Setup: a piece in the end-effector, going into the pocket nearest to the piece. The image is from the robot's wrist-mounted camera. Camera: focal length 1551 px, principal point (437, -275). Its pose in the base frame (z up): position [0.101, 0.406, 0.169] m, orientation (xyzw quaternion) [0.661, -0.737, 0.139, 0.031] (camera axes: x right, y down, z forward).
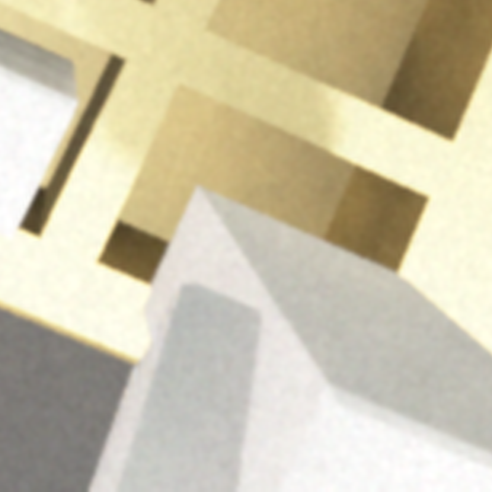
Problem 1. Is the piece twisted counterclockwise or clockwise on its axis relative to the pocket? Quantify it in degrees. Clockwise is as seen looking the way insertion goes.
0°
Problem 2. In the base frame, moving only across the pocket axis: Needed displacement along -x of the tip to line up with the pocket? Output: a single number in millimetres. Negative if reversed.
-2
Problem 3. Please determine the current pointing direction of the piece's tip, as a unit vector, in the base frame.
[0.00, 0.00, -1.00]
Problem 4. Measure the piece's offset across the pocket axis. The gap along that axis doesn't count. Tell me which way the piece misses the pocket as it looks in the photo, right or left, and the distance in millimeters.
Left, 1 millimeter
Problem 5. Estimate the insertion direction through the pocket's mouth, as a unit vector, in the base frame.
[0.00, 0.00, -1.00]
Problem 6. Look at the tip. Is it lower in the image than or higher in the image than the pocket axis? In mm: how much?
Lower, 2 mm
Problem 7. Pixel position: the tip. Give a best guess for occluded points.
(276, 291)
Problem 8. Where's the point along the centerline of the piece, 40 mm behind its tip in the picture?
(384, 449)
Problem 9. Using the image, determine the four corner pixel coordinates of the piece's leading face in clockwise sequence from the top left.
(199, 193), (397, 280), (352, 389), (149, 302)
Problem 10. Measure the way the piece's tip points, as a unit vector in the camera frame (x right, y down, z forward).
[-0.23, 0.16, 0.96]
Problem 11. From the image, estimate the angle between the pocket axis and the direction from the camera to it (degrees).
11°
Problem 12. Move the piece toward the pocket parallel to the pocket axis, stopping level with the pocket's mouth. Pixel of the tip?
(254, 260)
